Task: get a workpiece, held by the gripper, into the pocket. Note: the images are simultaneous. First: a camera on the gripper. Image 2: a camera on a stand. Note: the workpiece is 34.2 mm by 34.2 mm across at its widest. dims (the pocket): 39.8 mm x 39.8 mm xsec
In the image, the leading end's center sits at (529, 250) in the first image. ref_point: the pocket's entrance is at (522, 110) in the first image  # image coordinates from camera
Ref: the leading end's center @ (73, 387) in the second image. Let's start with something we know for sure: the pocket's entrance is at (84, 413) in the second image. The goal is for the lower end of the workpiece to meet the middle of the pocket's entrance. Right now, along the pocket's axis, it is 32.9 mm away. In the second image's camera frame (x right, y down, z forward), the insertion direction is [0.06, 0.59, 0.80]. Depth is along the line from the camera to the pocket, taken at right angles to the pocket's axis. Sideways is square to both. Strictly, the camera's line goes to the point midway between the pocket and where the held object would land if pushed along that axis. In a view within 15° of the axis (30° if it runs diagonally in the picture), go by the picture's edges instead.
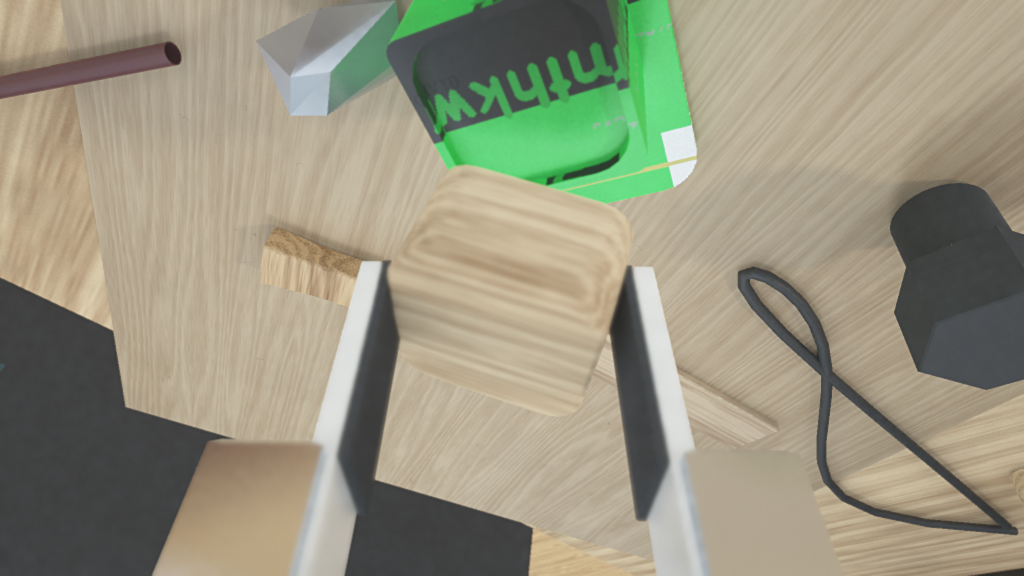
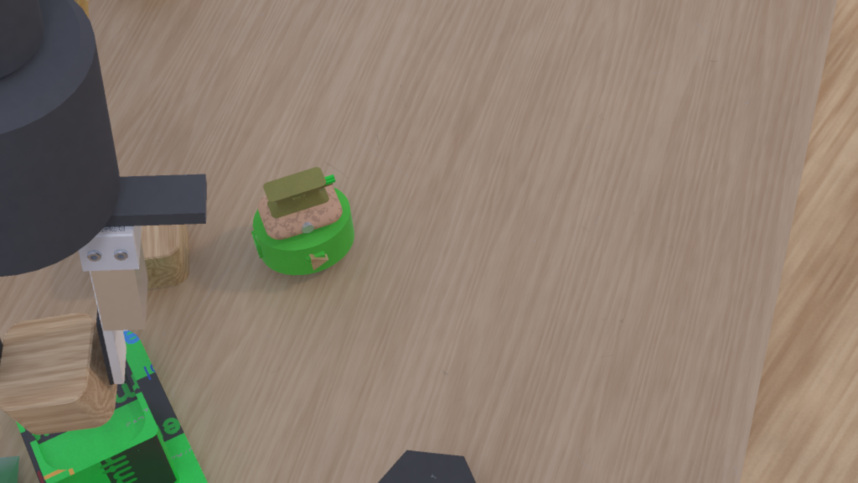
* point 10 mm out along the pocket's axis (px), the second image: (77, 400)
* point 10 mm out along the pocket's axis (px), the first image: (517, 137)
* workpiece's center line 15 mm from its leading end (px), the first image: (503, 313)
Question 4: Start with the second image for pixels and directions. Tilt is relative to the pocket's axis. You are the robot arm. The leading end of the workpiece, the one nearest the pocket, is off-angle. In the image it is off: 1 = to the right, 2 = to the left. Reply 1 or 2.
1
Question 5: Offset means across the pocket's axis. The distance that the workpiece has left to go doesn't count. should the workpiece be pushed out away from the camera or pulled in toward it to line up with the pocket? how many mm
pushed out away from the camera, 10.0 mm
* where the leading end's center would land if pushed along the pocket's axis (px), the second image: (96, 432)
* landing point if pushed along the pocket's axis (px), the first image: (544, 147)
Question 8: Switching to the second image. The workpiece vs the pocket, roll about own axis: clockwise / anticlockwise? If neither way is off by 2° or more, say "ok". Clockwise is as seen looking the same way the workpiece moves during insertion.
clockwise
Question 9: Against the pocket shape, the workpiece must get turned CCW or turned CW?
CCW
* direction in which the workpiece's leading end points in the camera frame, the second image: [0.25, 0.49, 0.84]
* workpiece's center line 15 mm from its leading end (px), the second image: (54, 369)
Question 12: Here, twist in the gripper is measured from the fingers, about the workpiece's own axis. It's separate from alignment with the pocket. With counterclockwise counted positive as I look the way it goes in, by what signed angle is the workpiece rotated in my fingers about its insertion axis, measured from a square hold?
-3°
